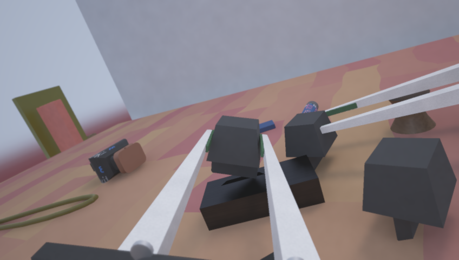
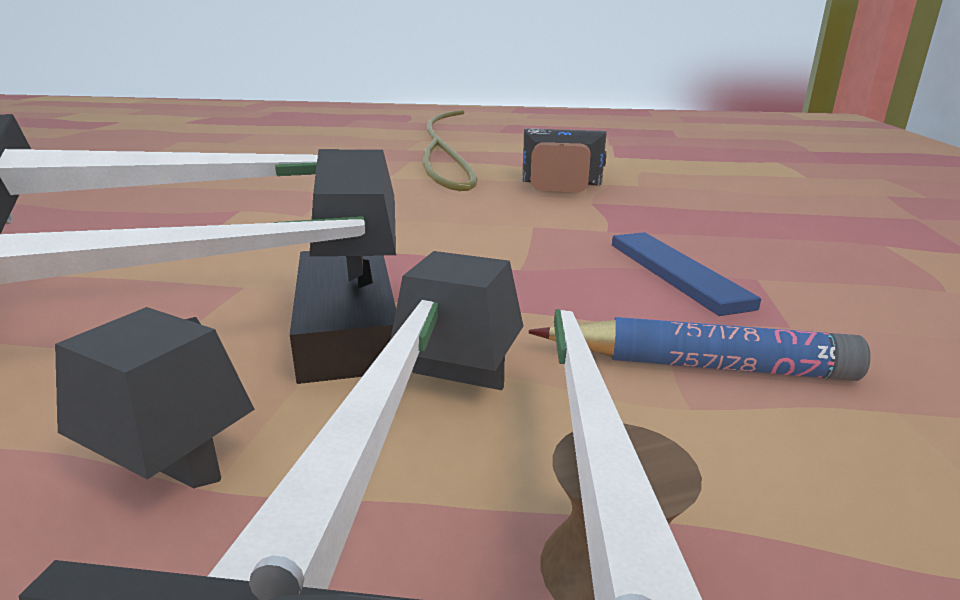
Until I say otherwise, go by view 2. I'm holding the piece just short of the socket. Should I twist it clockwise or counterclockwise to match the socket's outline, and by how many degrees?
Counterclockwise, 5 degrees.
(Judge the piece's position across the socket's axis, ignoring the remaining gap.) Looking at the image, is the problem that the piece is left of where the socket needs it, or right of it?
It's left of it.
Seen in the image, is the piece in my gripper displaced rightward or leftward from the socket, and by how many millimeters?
Leftward, 2.1 mm
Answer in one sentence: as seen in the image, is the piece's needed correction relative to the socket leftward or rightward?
Its needed correction is rightward.
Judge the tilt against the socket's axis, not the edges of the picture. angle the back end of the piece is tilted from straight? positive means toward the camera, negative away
+23°
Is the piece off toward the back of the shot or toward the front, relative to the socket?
Toward the back
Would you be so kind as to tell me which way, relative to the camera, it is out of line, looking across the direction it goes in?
Away from the camera
